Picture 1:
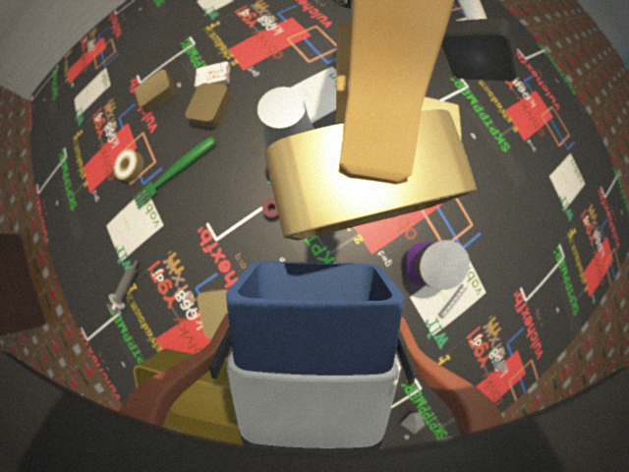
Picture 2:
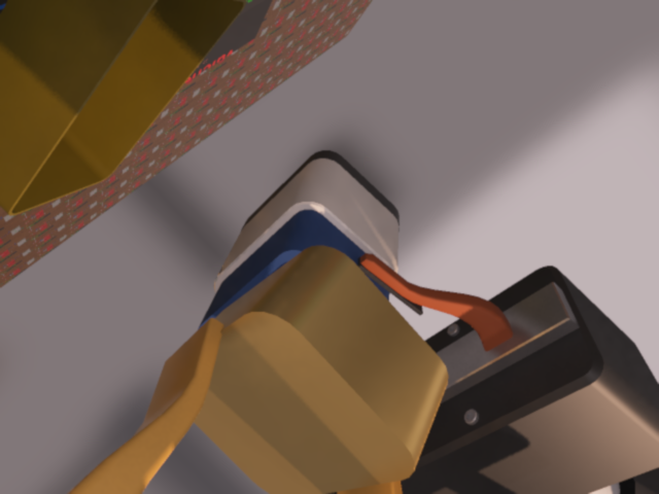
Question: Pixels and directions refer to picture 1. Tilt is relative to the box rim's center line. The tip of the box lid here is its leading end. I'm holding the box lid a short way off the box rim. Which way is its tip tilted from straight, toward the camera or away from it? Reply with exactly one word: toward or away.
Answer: toward

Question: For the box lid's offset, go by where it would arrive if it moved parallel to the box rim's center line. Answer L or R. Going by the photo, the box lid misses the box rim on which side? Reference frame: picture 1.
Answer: R

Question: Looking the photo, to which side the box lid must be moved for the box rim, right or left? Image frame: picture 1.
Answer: Left

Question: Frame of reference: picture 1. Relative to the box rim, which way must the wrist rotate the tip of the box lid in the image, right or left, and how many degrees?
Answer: Left, 16 degrees

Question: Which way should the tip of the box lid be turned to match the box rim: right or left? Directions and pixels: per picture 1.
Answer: Left
